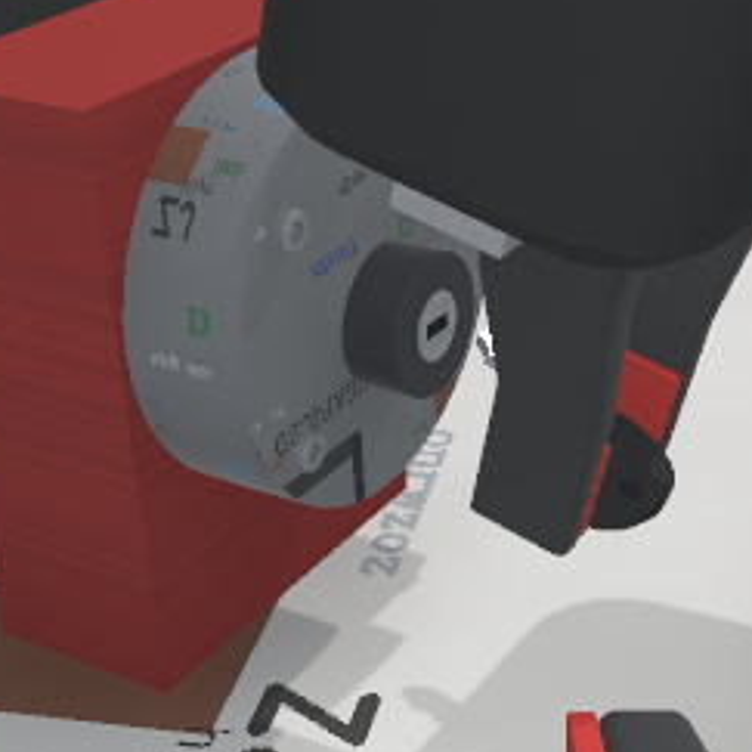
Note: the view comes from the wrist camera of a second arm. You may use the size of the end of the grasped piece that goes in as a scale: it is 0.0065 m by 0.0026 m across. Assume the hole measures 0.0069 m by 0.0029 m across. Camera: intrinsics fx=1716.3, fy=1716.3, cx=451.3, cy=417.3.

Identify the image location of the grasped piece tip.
(481, 336)
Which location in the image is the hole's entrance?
(437, 325)
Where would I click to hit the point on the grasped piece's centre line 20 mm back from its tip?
(554, 416)
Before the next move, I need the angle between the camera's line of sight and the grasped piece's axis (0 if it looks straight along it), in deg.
62
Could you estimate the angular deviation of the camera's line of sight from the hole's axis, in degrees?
61
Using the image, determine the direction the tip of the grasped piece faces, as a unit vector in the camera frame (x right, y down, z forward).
[-0.58, -0.68, 0.45]
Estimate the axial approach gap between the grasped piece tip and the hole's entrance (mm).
8.7
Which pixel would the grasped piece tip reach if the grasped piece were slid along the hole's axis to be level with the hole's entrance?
(437, 326)
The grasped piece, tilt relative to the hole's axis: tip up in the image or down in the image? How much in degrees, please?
30° up
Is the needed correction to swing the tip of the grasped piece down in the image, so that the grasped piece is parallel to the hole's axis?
Yes
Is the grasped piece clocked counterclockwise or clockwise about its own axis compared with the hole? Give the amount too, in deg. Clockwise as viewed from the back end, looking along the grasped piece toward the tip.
Hard to tell from this view: probably between 10° clockwise and 28° counterclockwise. A closer look or another angle would help.
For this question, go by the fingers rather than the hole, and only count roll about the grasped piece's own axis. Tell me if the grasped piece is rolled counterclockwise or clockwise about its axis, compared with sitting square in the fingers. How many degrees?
Can't tell exactly from this view: somewhere between 12° clockwise and 25° counterclockwise. A closer look or another angle would help.
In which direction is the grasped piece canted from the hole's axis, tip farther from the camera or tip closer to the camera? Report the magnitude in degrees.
6° farther
